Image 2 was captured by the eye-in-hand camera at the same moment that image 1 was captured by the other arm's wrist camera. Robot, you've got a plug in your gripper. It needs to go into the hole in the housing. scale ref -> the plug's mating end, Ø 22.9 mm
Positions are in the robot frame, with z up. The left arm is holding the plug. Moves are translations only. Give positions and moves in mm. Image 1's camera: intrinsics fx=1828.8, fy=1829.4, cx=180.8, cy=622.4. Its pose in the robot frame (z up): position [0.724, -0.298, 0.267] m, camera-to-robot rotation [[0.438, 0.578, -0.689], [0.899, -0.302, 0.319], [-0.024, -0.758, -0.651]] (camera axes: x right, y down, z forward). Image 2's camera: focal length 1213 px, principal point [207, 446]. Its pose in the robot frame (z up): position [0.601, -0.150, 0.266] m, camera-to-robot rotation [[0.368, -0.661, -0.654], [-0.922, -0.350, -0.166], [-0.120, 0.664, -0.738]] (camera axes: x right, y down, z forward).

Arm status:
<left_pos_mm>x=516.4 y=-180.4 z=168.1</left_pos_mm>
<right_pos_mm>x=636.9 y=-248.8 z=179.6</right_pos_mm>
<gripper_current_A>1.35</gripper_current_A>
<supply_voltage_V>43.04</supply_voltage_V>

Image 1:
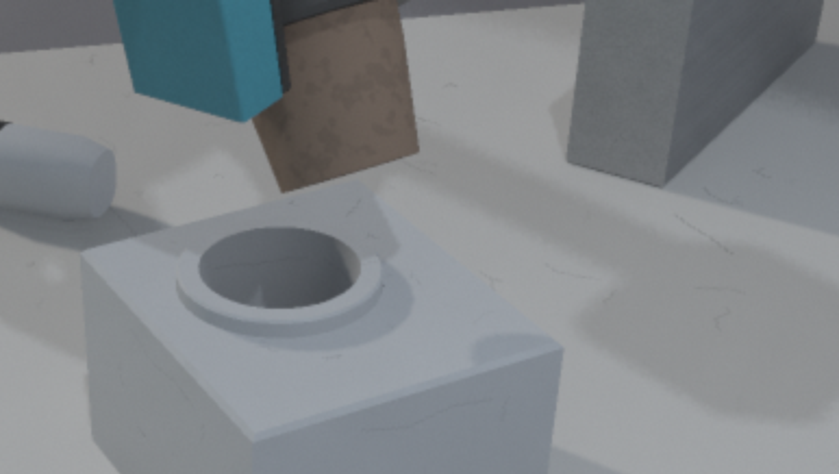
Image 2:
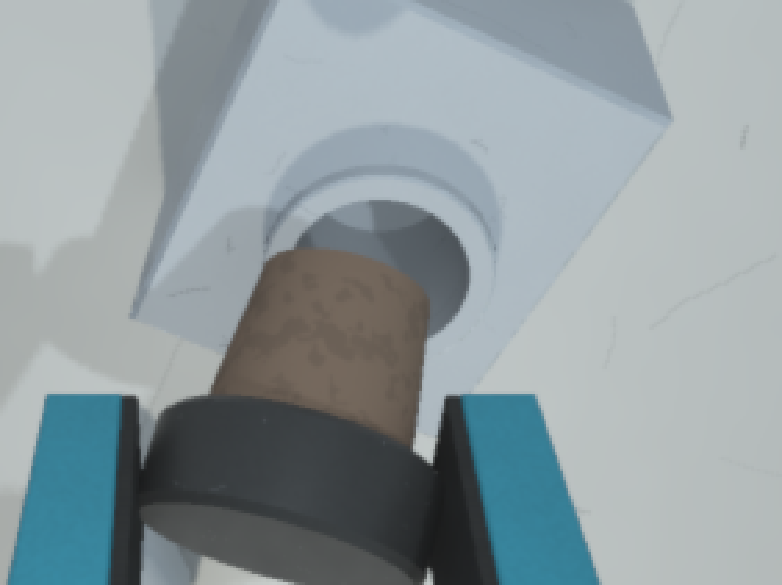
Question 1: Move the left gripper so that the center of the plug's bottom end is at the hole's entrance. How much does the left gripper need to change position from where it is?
x=-6.6 y=-7.1 z=-15.7
